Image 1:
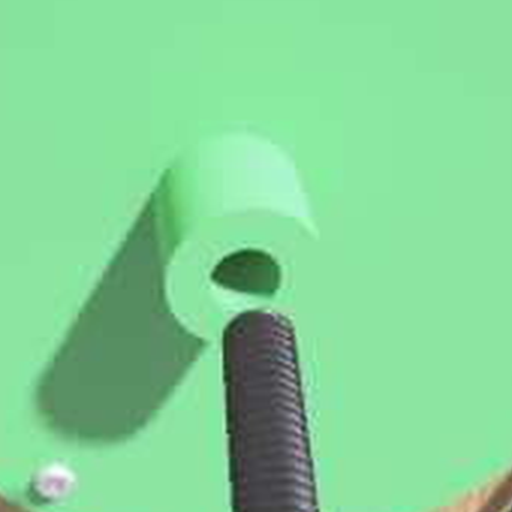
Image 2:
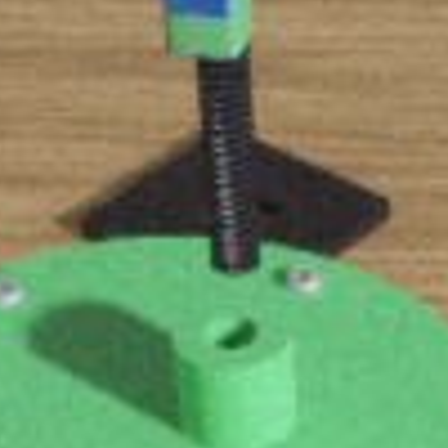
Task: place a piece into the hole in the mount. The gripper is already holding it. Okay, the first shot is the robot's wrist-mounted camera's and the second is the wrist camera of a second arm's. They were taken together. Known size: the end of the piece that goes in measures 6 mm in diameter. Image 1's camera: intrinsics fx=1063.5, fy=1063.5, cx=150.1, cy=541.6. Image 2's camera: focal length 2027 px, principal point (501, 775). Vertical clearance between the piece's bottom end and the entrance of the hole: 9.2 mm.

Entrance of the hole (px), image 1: (245, 280)
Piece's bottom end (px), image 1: (257, 336)
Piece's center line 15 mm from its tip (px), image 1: (270, 469)
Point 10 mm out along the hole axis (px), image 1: (262, 353)
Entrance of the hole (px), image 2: (231, 332)
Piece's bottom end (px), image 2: (235, 264)
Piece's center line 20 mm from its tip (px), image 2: (225, 95)
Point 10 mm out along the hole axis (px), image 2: (224, 259)
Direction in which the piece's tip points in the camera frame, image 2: [-0.03, 0.72, 0.69]
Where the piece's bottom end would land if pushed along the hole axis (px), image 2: (241, 331)
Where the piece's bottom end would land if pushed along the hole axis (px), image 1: (242, 269)
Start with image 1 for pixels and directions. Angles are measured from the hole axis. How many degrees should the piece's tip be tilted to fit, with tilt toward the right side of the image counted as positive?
-4.6°
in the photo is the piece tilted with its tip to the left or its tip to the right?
right
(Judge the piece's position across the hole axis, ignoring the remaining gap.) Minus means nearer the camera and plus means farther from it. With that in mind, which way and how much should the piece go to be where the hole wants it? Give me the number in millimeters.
+1.2 mm
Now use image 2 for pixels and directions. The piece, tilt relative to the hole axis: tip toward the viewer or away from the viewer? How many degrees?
Toward, 4.6°
